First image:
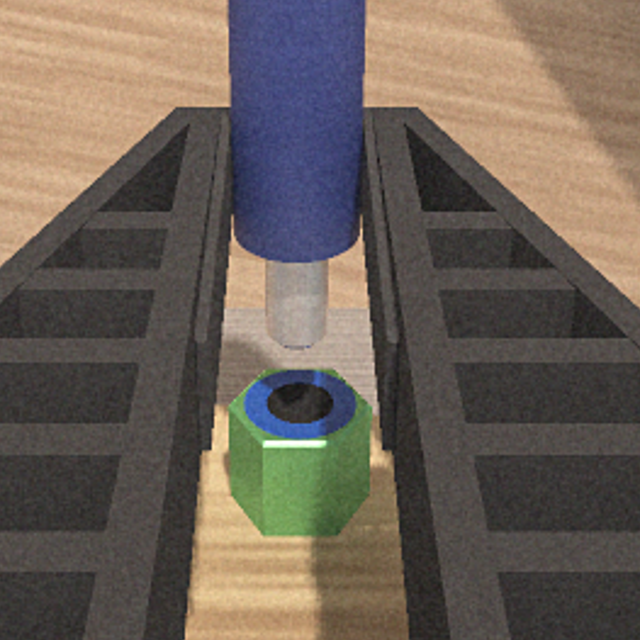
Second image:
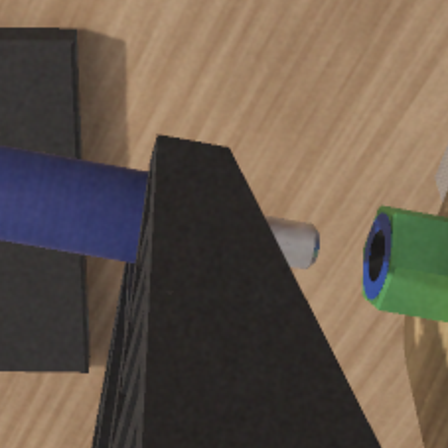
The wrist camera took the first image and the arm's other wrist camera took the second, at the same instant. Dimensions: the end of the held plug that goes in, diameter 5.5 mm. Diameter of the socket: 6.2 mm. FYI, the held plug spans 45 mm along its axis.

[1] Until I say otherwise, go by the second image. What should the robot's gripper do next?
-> It's lined up and straight, so slide it straight in.
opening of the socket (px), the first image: (300, 403)
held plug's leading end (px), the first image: (296, 336)
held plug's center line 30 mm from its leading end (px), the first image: (296, 20)
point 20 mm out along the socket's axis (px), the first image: (300, 213)
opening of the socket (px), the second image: (376, 255)
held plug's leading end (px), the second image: (315, 247)
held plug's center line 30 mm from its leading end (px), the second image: (65, 203)
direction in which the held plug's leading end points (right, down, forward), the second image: [0.98, 0.19, 0.08]
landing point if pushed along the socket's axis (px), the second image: (376, 258)
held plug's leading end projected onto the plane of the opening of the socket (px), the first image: (296, 404)

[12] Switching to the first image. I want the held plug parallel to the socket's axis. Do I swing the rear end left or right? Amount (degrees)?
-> 0°
